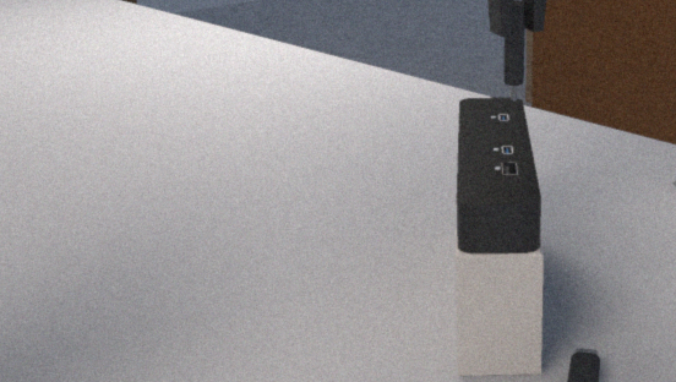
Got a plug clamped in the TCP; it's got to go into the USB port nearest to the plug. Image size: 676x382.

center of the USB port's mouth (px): (503, 117)
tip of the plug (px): (513, 97)
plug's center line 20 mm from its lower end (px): (514, 51)
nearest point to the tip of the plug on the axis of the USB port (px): (503, 97)
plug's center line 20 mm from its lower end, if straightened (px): (513, 50)
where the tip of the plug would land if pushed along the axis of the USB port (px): (513, 117)

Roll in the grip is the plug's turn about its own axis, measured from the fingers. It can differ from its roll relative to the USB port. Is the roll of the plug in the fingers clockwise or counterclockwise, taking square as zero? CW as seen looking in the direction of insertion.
clockwise

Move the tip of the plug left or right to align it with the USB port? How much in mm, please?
4.1 mm left

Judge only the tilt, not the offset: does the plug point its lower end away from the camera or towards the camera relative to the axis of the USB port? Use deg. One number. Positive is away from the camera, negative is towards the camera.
3

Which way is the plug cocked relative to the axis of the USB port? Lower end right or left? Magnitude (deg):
1° left

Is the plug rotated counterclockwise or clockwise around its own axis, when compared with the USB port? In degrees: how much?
Can't tell exactly from this view: probably between 21° clockwise and 8° counterclockwise. I'd look again from closer, or from another side.

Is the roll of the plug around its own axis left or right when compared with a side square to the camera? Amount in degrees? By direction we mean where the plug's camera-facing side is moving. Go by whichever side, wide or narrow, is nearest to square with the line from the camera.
Hard to tell from this view: probably between 22° left and 8° right. A closer look or another angle would help.
